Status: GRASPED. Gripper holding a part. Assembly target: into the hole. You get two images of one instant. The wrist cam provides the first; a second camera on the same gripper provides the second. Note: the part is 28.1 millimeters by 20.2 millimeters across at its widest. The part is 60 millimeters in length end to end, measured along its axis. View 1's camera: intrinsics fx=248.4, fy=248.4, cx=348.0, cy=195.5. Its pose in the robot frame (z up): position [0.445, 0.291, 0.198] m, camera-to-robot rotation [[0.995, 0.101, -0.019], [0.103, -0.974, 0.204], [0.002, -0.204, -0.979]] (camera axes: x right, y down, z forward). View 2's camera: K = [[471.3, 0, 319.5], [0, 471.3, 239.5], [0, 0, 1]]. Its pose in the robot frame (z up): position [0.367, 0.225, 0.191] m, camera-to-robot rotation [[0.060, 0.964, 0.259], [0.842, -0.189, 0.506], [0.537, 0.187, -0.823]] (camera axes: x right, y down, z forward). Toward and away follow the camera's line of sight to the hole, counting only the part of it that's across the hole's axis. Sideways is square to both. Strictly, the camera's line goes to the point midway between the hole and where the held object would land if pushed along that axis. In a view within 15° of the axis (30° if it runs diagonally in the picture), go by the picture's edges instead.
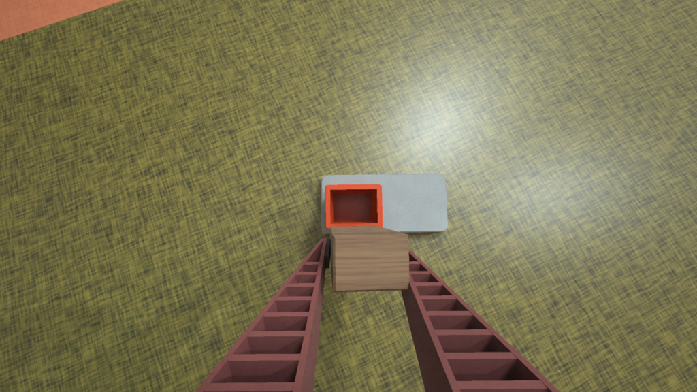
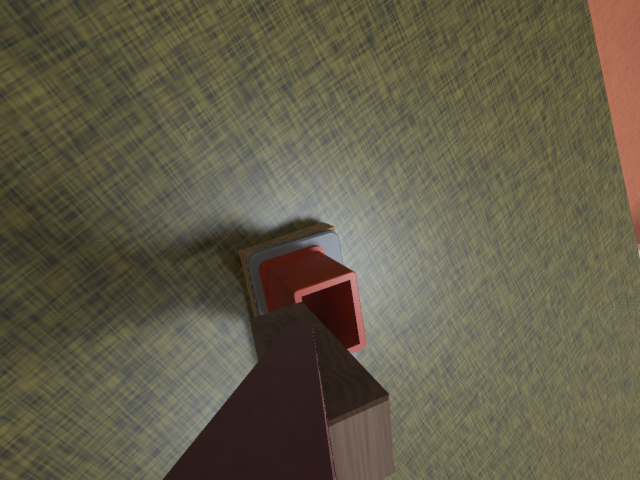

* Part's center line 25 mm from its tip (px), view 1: (359, 249)
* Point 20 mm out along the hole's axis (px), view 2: (357, 342)
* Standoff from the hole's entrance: 0.001 m
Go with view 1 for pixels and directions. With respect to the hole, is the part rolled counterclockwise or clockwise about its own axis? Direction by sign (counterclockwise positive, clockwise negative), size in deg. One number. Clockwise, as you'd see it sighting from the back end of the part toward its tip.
-1
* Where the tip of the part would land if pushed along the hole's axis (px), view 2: (279, 339)
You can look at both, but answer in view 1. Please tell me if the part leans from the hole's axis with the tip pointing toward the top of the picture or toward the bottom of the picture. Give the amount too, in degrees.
0°
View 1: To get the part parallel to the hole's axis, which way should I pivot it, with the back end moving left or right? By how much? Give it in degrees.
Left, 5°
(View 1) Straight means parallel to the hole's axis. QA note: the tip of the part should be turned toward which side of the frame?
Right
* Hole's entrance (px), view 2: (332, 321)
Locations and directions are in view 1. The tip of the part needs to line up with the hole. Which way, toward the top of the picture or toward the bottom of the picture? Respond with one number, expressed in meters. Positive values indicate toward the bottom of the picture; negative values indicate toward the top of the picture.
-0.022
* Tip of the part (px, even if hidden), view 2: (281, 341)
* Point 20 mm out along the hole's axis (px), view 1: (354, 205)
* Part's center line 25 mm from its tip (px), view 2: (308, 378)
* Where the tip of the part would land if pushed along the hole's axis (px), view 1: (353, 242)
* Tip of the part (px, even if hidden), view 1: (353, 242)
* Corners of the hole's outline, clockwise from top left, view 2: (301, 296), (350, 279), (360, 343), (314, 362)
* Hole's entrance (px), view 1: (353, 206)
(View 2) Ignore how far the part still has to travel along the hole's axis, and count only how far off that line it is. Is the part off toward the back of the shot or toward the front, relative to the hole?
Toward the front
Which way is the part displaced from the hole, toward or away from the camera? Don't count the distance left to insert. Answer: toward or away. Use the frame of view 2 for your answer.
toward
